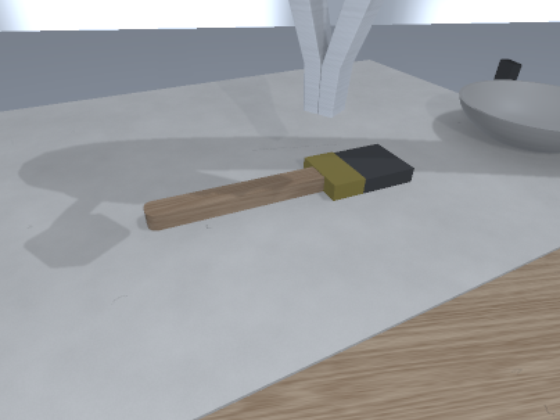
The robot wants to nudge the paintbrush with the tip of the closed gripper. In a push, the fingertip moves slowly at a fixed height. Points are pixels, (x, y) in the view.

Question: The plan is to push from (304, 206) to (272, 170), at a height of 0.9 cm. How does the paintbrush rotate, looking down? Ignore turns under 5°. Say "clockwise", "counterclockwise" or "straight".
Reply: clockwise
